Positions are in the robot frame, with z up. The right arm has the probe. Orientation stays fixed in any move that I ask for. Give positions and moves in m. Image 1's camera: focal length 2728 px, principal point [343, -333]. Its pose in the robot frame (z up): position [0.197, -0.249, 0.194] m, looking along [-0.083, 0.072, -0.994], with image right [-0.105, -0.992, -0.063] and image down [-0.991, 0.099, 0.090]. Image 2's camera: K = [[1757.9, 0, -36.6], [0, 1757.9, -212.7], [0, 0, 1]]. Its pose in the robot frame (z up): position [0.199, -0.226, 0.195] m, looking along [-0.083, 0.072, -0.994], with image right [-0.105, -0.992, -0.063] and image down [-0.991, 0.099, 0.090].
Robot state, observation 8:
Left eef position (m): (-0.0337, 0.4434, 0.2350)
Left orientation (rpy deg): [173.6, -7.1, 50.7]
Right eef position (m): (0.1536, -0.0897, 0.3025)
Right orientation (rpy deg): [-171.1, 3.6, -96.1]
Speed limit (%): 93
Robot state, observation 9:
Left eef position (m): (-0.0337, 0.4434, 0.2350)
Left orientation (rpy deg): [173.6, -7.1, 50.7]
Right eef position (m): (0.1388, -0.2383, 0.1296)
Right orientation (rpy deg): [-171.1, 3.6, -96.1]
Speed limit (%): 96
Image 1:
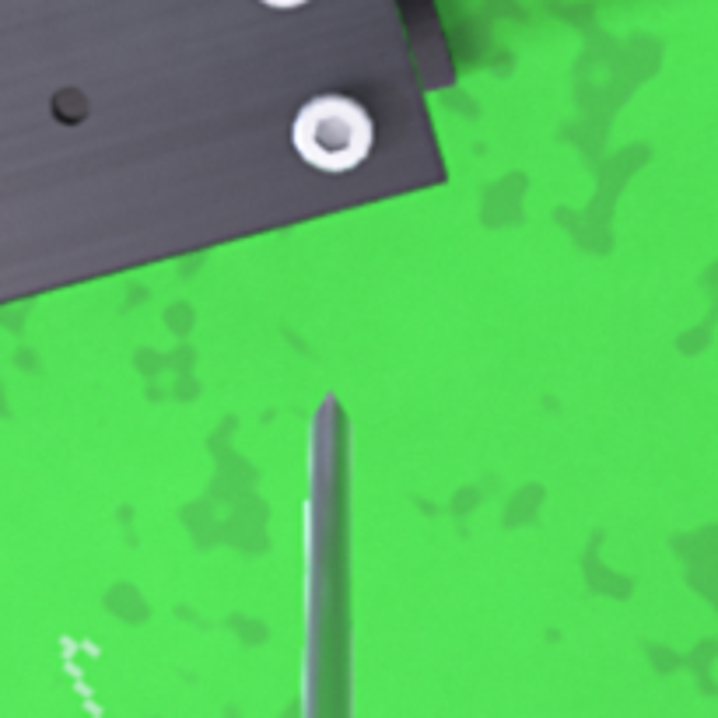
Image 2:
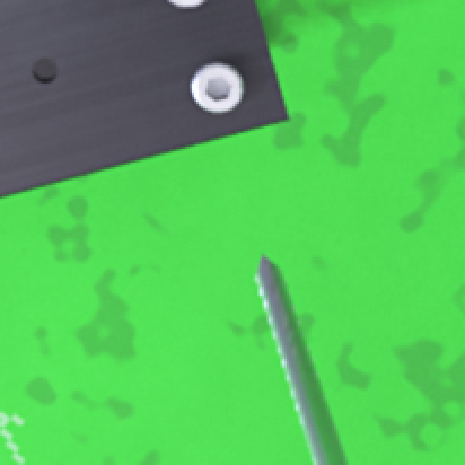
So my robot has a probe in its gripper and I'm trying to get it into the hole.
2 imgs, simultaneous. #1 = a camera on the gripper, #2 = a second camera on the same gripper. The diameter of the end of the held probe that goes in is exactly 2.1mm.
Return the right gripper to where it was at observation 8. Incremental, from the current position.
(0.0148, 0.1486, 0.1729)
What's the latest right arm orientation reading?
[-171.1, 3.6, -96.1]
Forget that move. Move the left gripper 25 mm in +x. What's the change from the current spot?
(0.0250, 0.0000, 0.0000)
